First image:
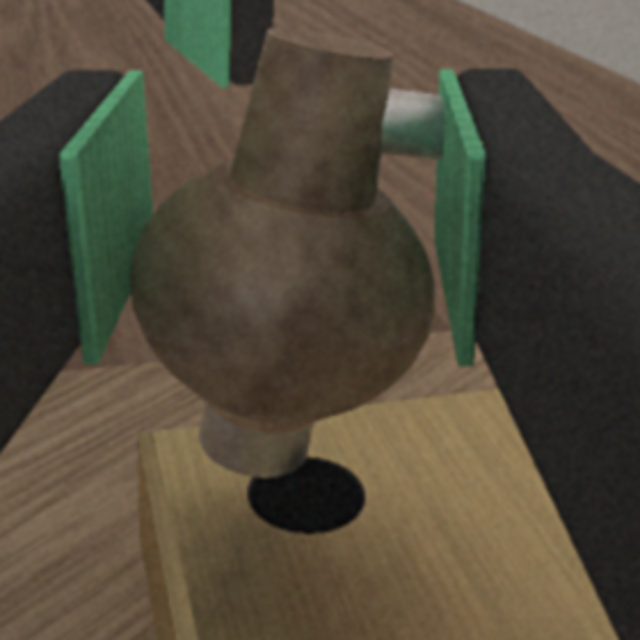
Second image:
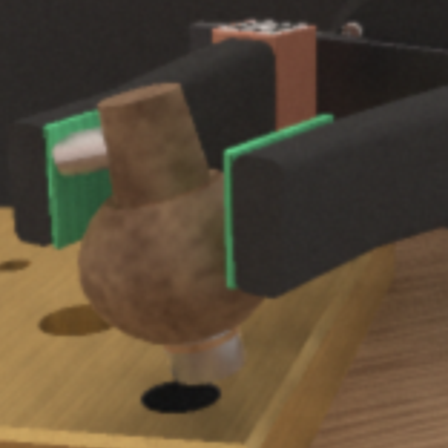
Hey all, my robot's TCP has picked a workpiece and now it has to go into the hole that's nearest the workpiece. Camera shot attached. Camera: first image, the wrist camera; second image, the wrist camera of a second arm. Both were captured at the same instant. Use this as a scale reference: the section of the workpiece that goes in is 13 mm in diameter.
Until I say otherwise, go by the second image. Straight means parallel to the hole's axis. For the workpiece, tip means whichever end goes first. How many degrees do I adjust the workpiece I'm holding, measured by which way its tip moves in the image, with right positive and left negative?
-9°
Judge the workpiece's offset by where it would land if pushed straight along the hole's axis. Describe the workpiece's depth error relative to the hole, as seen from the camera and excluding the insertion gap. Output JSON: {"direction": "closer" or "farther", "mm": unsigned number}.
{"direction": "closer", "mm": 4}
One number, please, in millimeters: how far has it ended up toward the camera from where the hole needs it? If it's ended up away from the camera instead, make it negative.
+4 mm
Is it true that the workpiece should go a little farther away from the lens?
Yes
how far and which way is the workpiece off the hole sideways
5 mm right
